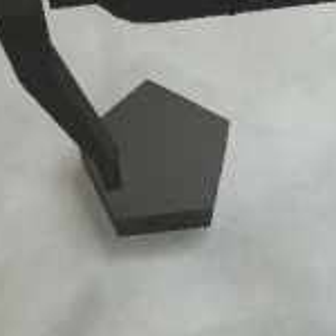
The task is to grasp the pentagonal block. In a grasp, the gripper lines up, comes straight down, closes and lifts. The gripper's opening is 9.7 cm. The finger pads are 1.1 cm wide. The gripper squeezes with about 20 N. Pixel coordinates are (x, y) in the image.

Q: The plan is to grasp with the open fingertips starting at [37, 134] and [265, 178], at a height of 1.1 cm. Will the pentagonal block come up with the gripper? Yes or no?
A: Yes
